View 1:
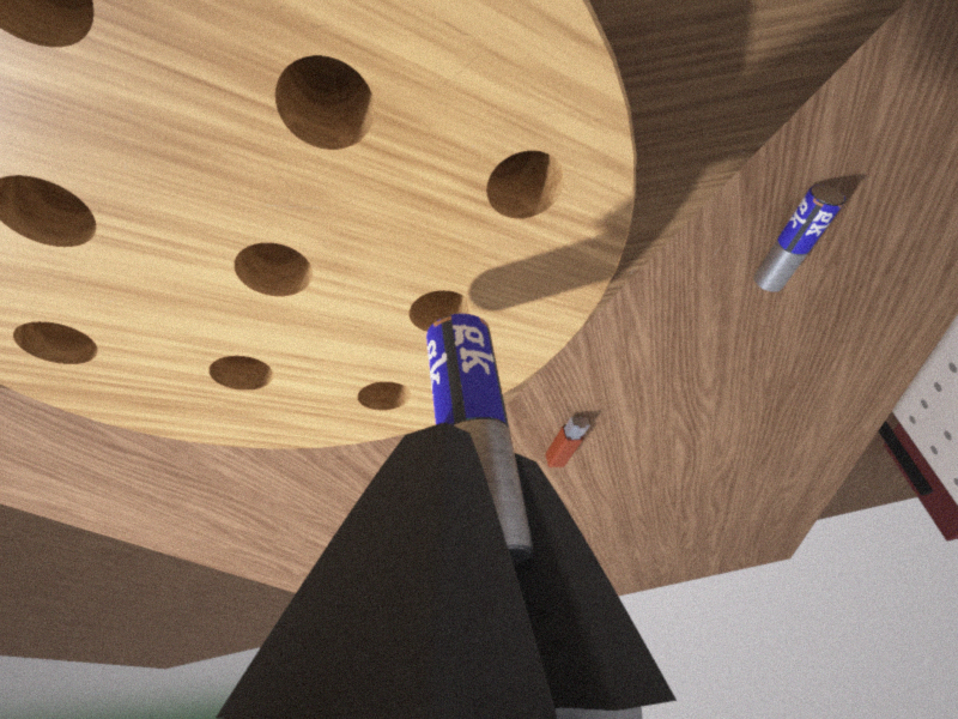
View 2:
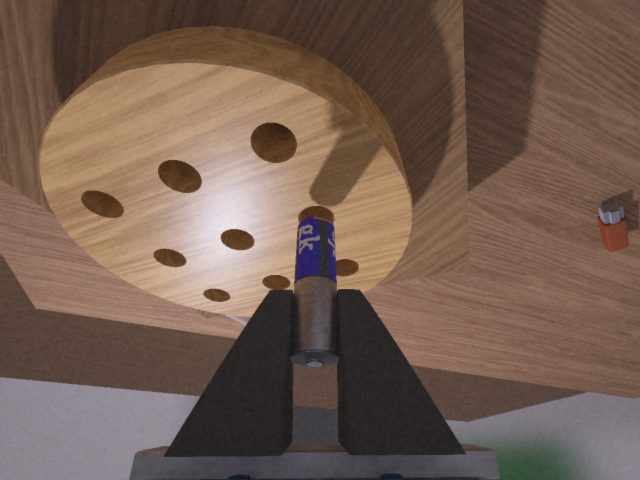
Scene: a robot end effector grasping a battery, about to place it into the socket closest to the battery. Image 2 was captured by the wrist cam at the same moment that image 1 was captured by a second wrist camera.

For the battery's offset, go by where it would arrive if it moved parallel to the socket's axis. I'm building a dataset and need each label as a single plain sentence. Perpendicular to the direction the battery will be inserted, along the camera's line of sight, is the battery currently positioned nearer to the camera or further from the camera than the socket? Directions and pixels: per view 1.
It is positioned nearer to the camera.
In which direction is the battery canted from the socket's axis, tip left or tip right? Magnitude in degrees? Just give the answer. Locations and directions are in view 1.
0 degrees
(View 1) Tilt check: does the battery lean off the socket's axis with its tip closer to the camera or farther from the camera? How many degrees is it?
0 degrees
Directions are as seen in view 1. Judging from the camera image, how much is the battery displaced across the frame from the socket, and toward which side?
3 mm toward the right
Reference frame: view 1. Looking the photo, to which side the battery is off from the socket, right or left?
Right
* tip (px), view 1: [458, 333]
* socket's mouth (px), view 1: [440, 312]
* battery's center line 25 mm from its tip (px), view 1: [473, 431]
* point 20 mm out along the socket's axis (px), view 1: [449, 381]
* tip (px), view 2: [315, 228]
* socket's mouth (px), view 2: [316, 219]
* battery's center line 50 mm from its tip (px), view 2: [314, 359]
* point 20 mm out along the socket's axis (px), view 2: [316, 257]
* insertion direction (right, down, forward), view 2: [0.00, -0.77, 0.64]
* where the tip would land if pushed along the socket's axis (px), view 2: [316, 211]
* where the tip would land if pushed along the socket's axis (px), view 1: [453, 303]
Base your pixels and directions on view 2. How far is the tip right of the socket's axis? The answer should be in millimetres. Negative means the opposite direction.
0
